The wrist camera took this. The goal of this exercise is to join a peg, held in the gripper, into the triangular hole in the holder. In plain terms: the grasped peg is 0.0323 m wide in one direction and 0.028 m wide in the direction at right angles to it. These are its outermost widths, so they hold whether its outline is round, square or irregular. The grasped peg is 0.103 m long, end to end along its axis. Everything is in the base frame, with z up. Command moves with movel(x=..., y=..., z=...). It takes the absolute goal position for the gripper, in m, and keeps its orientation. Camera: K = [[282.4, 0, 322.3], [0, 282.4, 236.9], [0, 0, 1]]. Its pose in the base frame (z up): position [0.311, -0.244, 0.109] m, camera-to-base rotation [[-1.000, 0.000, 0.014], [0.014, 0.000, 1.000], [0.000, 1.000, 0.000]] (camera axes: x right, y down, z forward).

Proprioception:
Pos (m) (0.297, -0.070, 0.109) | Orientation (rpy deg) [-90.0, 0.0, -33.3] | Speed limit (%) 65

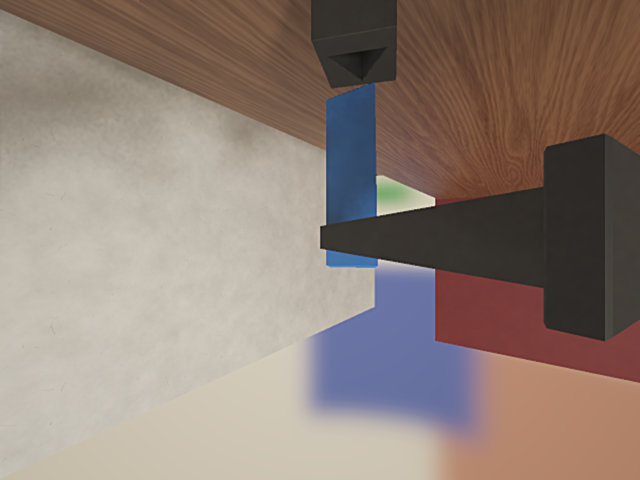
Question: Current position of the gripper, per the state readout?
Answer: (0.297, -0.070, 0.109)
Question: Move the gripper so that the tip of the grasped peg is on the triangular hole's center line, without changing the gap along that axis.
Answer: movel(x=0.296, y=-0.074, z=0.109)
